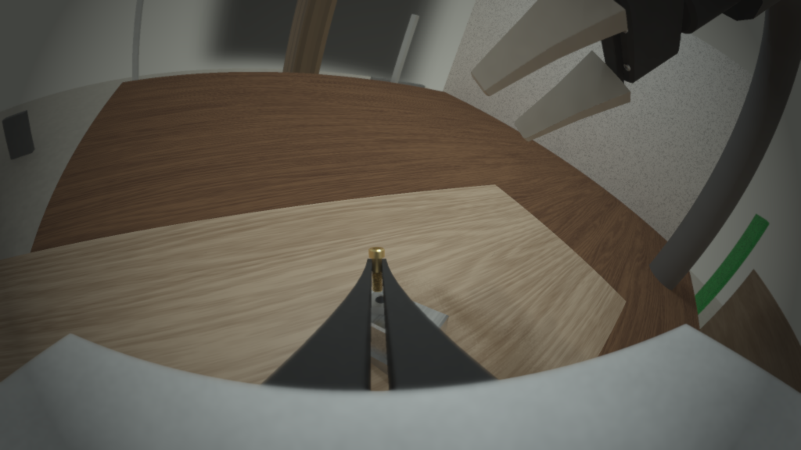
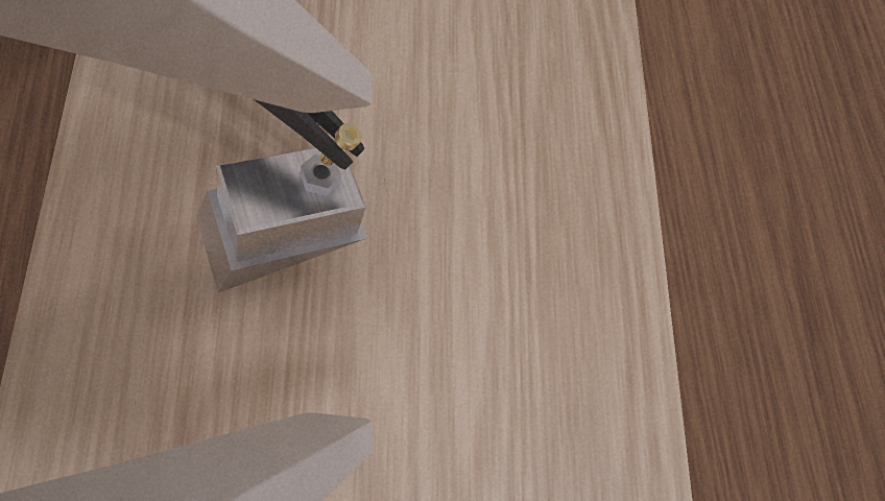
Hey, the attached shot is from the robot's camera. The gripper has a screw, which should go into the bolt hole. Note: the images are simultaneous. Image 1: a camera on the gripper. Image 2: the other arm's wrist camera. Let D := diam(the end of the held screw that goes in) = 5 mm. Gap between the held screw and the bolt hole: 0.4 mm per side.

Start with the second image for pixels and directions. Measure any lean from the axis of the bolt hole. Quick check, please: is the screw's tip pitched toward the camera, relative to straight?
No
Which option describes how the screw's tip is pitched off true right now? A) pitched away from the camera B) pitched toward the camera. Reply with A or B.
A
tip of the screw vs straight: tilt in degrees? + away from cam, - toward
+7°
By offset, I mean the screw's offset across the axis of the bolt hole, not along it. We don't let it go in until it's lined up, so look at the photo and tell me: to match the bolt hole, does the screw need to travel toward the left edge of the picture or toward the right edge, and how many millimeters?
Toward the left edge, 0.9 mm
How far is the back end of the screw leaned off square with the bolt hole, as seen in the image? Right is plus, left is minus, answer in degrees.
16°
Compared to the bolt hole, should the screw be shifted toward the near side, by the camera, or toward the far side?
Toward the near side, 1.4 mm.
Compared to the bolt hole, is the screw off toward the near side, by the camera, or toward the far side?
Toward the far side, 1.4 mm.
